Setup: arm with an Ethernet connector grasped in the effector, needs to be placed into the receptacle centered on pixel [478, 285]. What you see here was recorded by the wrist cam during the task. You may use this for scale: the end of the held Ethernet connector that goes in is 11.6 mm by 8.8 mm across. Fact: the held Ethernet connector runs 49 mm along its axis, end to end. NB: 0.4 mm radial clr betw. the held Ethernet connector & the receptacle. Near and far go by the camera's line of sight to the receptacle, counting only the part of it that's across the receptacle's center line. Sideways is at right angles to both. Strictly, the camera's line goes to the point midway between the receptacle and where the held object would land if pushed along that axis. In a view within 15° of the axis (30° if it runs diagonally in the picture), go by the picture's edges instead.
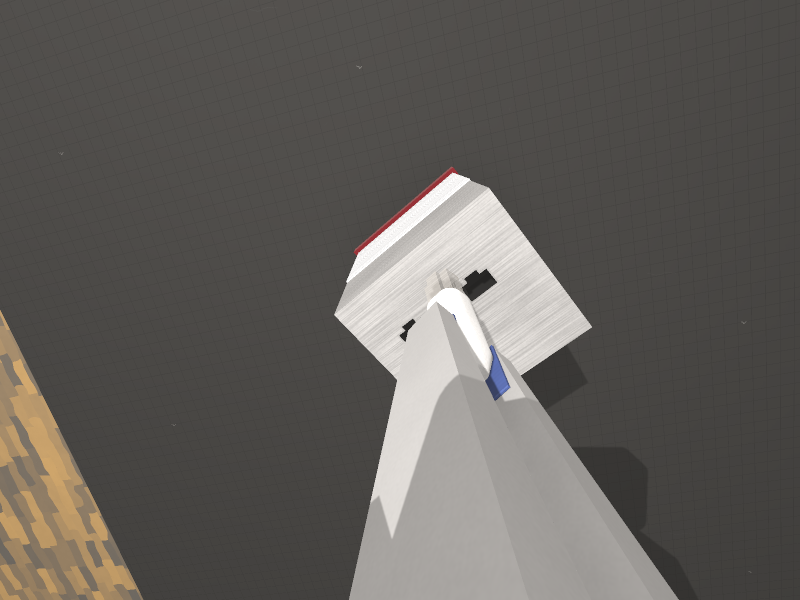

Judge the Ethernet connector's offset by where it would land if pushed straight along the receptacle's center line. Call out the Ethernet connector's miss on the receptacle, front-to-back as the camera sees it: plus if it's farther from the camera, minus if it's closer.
-9.0 mm
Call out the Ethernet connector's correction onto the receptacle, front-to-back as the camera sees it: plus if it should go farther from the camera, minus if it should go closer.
+9.0 mm
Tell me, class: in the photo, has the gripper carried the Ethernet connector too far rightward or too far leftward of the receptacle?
It has carried it too far leftward.
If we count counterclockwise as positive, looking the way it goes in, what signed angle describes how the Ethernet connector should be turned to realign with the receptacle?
-9.8°
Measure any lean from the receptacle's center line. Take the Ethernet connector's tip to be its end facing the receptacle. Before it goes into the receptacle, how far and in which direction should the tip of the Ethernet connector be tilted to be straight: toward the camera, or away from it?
15.1° away from the camera
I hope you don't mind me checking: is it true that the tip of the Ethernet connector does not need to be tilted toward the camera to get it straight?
Yes
